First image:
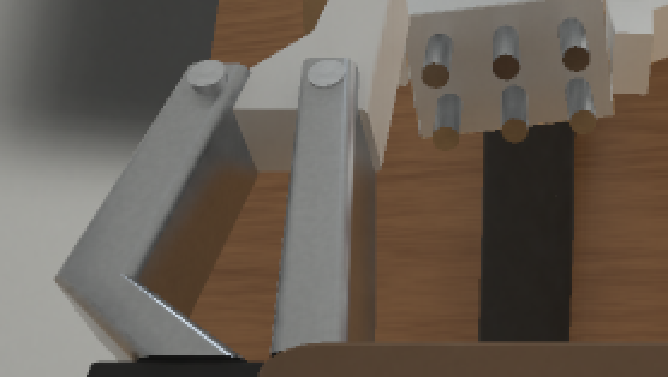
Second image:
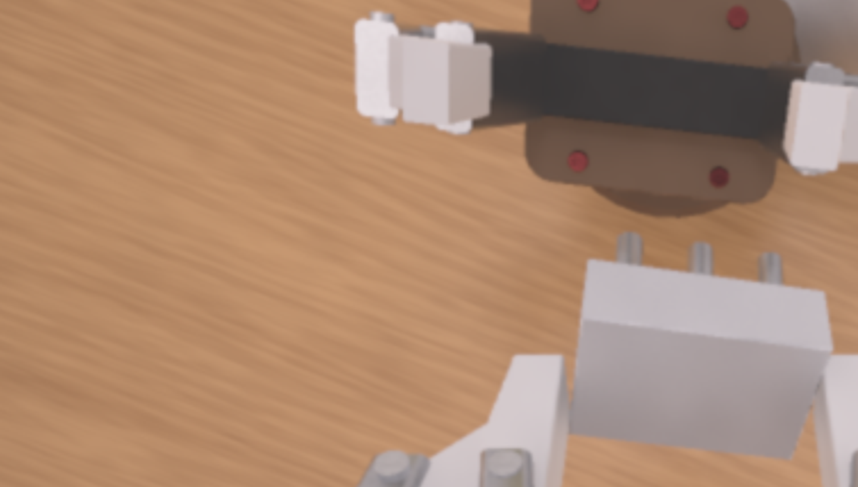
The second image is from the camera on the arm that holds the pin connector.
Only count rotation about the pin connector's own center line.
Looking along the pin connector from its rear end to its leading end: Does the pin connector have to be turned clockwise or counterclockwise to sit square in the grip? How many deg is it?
counterclockwise, 10°
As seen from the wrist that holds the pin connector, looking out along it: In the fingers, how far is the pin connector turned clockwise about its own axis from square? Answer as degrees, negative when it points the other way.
+10
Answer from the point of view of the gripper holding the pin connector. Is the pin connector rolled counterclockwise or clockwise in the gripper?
clockwise
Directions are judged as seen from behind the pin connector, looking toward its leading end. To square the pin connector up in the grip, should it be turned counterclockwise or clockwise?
counterclockwise
